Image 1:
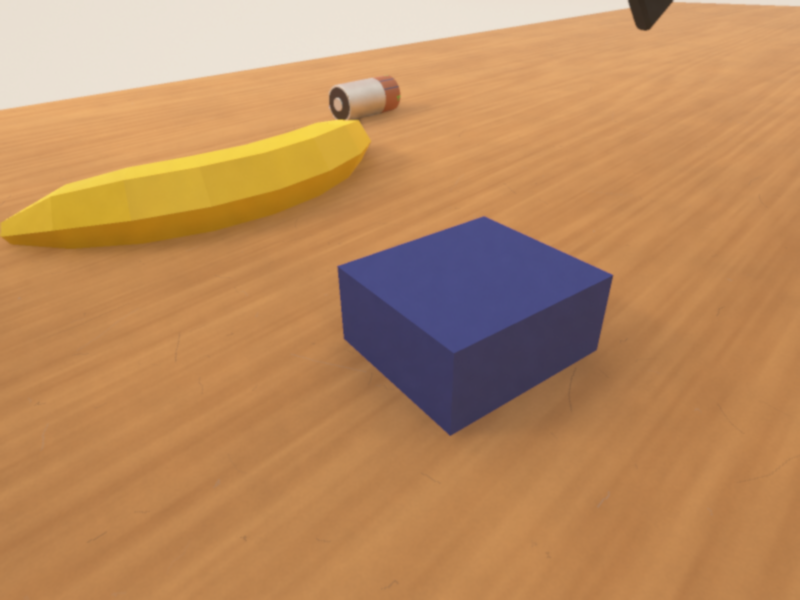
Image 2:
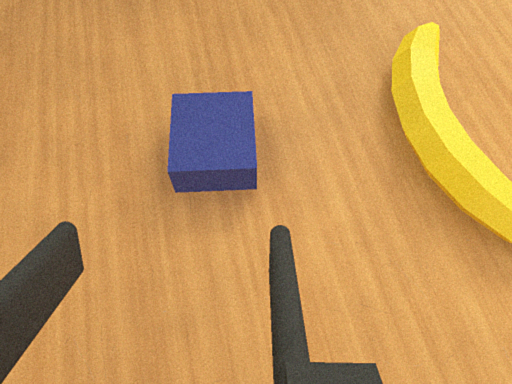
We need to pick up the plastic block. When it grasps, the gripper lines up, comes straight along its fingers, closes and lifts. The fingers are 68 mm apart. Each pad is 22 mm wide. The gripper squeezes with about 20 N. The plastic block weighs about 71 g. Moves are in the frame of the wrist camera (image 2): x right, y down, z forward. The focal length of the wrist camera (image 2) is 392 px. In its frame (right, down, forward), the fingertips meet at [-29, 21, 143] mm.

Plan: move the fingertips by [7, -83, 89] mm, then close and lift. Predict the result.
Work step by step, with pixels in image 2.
Open fingertips: [160, 85] and [275, 87]
Their height above the table: 45 mm
Way in: clear.
Between the pads: nothing. They close 13 mm to the side of it.
Answer: The fingers miss it, and close on air.
